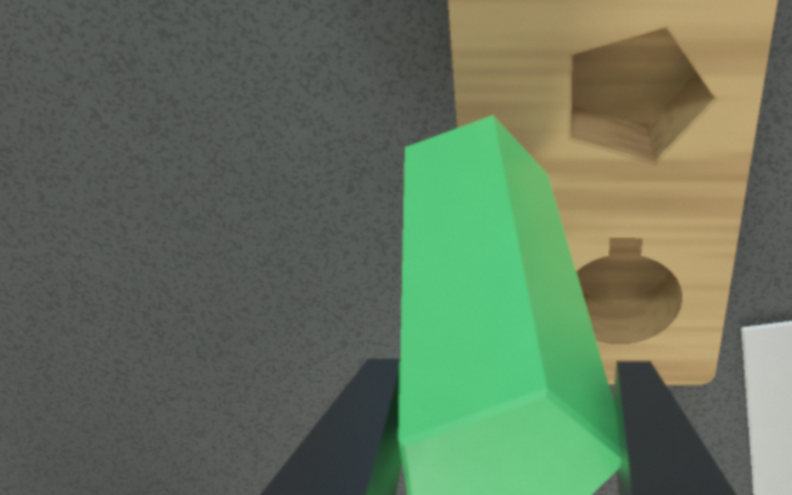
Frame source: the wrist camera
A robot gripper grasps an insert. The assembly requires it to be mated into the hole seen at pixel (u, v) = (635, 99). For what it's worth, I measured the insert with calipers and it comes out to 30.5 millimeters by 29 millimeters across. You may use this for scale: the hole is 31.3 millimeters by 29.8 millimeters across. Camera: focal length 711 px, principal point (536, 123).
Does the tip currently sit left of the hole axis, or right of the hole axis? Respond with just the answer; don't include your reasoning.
left
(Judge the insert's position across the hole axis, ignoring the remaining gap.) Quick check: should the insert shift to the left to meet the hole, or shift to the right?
It should shift to the right.
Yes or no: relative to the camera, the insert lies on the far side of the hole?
Yes
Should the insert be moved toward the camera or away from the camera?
toward the camera
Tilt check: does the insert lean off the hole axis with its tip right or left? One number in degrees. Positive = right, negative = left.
-9
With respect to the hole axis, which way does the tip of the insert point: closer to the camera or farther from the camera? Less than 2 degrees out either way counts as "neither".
neither
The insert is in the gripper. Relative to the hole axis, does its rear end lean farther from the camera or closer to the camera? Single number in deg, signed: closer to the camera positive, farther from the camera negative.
-1
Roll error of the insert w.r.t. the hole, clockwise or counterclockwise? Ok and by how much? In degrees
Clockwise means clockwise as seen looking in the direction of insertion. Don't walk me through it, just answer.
0 degrees
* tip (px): (472, 179)
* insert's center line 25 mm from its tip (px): (481, 256)
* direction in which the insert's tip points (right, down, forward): [-0.15, -0.49, 0.86]
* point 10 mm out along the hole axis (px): (641, 122)
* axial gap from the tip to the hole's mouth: 6.8 mm
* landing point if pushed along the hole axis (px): (475, 161)
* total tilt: 9 degrees
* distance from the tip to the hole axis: 37.5 mm
